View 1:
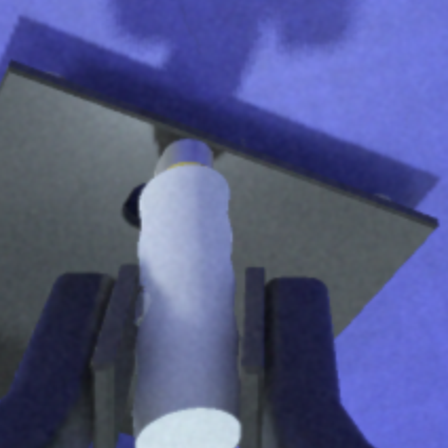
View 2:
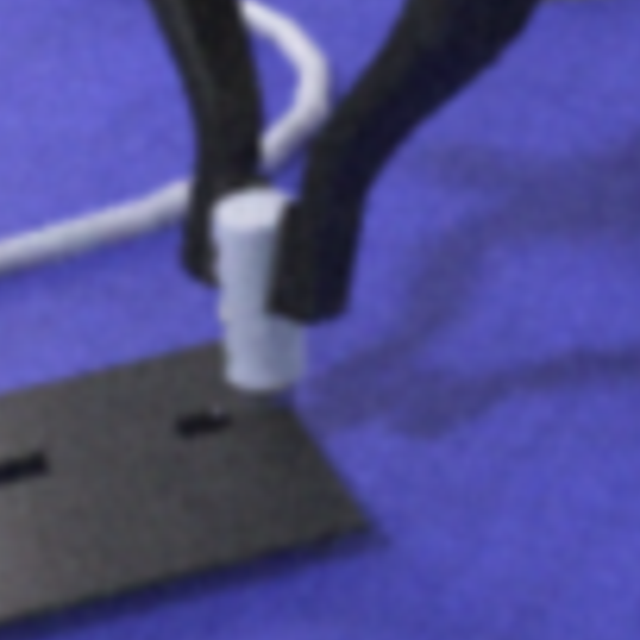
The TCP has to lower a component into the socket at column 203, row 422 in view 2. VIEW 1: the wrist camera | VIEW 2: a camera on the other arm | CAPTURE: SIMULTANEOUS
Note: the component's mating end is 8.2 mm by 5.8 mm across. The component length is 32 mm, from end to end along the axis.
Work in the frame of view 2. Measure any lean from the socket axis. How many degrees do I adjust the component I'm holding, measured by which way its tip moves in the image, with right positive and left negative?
2°

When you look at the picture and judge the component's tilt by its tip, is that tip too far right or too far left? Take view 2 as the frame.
The tip is too far left.

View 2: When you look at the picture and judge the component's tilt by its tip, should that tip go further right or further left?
The tip should go further right.

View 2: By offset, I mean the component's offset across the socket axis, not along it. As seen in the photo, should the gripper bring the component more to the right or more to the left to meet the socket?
It should bring it more to the left.

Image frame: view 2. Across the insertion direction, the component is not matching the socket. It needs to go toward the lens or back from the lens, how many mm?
Toward the lens, 2 mm.

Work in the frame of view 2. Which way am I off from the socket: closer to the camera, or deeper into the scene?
Deeper into the scene.

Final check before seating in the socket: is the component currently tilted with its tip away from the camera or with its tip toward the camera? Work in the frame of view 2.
It is tilted with its tip 7° away from the camera.

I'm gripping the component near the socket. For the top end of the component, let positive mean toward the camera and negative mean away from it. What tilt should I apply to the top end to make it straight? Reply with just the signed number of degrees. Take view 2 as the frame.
-7

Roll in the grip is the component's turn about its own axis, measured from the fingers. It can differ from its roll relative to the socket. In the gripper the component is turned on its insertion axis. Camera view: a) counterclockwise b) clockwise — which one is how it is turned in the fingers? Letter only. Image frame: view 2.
b
